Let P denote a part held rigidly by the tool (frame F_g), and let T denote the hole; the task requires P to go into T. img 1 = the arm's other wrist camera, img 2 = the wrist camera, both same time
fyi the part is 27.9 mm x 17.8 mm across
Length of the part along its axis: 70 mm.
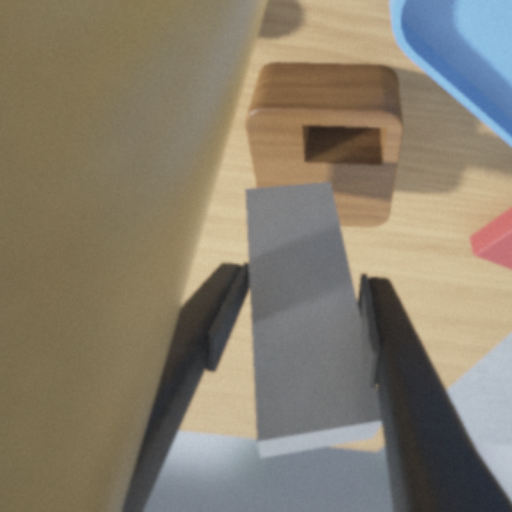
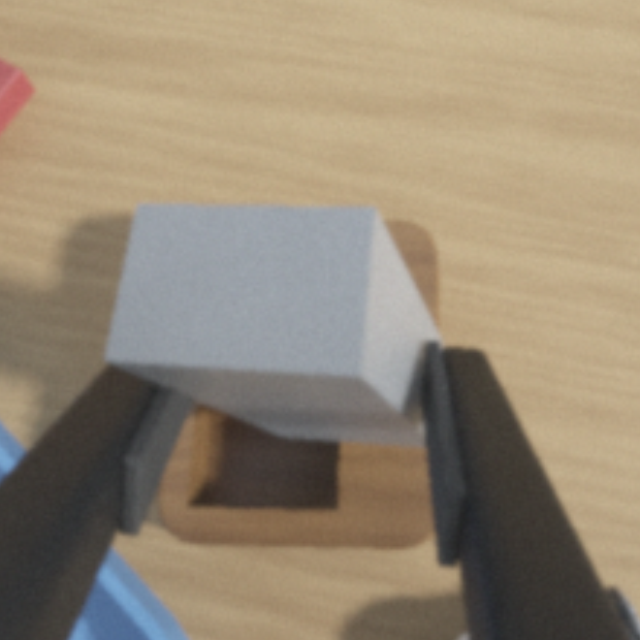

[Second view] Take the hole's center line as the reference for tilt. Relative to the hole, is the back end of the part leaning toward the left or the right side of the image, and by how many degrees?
Toward the left side, 12 degrees
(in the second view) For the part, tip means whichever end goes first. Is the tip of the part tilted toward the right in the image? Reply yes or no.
yes
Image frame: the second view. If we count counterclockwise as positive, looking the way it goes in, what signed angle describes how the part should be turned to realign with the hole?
4°
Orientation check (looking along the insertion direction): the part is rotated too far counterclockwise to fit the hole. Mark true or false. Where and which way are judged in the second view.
False
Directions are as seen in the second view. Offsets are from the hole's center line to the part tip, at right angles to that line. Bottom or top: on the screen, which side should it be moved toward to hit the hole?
bottom
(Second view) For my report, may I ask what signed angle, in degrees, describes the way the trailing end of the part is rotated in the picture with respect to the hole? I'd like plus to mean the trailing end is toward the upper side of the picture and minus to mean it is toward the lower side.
+2°
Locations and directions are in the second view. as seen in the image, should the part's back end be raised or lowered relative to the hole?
it should be lowered.
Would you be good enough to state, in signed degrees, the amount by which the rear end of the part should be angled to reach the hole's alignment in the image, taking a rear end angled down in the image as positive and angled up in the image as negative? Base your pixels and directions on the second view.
+2°
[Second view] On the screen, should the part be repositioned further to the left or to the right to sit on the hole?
It should be repositioned further to the left.
